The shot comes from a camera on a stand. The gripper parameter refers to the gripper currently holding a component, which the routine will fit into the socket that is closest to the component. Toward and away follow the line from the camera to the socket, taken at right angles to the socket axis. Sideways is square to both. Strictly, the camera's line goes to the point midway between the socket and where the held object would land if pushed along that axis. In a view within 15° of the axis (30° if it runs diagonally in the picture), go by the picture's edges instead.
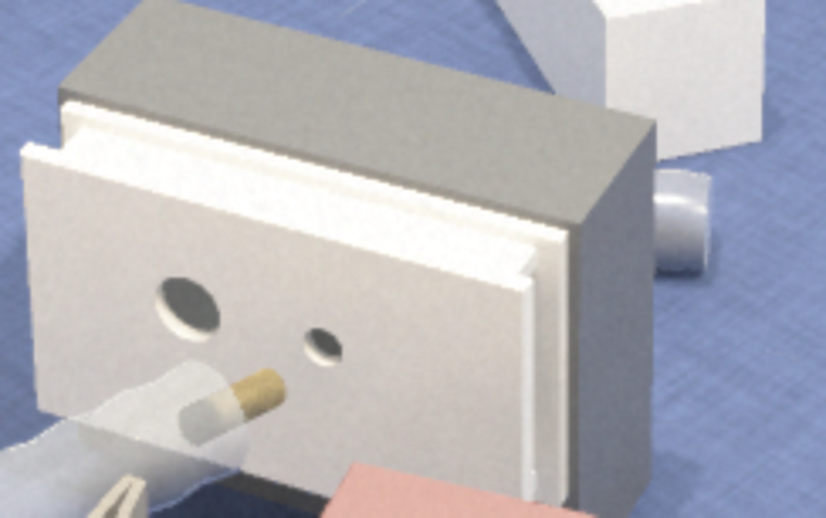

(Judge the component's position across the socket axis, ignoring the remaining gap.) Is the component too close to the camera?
Yes.
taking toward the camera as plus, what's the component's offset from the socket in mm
+3.0 mm
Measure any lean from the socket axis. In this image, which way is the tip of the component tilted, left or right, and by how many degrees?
Right, 20 degrees
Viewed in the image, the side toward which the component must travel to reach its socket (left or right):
Right
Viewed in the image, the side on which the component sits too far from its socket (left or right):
Left
